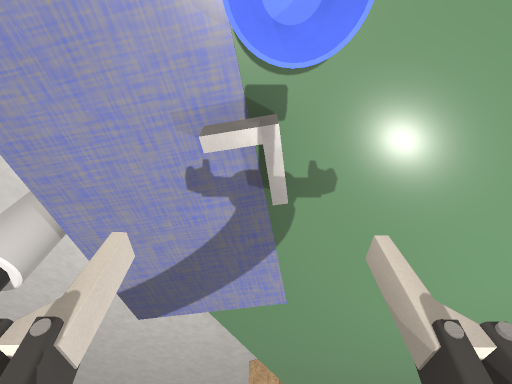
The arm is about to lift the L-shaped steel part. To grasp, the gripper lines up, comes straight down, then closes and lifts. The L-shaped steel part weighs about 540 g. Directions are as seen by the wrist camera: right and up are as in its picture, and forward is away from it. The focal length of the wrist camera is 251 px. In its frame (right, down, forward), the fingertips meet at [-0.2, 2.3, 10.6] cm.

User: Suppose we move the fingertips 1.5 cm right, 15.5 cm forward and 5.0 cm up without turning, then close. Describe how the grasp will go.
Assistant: It's held firmly, and lifts cleanly.
